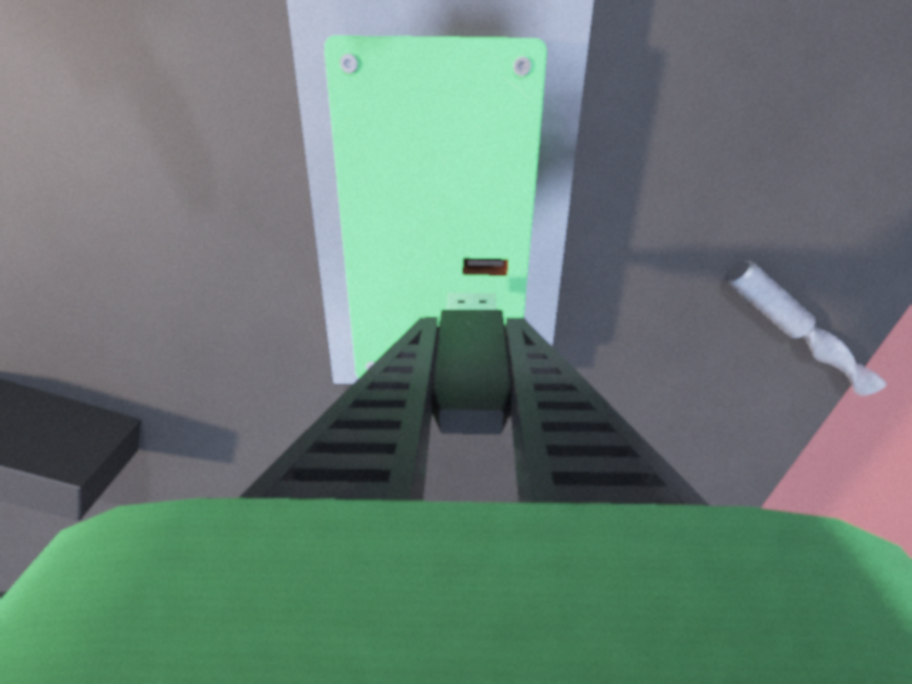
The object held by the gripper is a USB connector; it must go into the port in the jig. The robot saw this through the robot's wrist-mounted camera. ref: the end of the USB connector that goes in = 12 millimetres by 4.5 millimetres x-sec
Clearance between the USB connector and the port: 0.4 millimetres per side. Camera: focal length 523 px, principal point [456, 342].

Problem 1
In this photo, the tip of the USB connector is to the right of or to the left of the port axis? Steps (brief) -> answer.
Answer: Tip at [471, 300], port at [485, 267]
Gap along the axis ≈ 14.1 mm
Pushed straight in, it lands at [472, 278]
Its miss has a component of 13.4 px to the left
Scale that way ≈ 3.62 px/mm
Offset = 13.4 / 3.62 = 3.7 mm
So: left

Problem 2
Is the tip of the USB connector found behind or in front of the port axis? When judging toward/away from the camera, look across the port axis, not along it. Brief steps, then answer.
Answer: Tip at [471, 300], port at [485, 267]
Gap along the axis ≈ 14.1 mm
Pushed straight in, it lands at [472, 278]
Its miss has a component of 11.4 px away from the viewer
Scale that way ≈ 3.38 px/mm
Offset = 11.4 / 3.38 = 3.4 mm
So: behind

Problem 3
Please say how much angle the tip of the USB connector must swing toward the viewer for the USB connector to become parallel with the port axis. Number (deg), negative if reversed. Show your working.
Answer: Tip at [471, 300]
30 mm back along its center line: [471, 361]
If it were straight, that would be at [471, 361]
The difference has a component of 0.0 px toward the viewer
At about 4.15 px/mm, that's 0.0 / 4.15 = 0.0 mm
Its tail end leans asin(0.0 / 30) = 0° that way
So: 0

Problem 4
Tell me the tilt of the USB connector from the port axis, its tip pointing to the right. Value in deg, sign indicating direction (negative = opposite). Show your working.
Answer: Tip at [471, 300]
30 mm back along its center line: [471, 361]
If it were straight, that would be at [471, 361]
The difference has a component of 0.0 px to the left
At about 4.87 px/mm, that's 0.0 / 4.87 = 0.0 mm
Its tail end leans asin(0.0 / 30) = 0° that way
So: 0
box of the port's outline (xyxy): [461, 257, 509, 276]
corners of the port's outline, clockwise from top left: [462, 257], [509, 258], [507, 276], [461, 275]
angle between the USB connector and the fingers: 0°
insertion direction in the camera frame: [0.03, -0.49, 0.87]
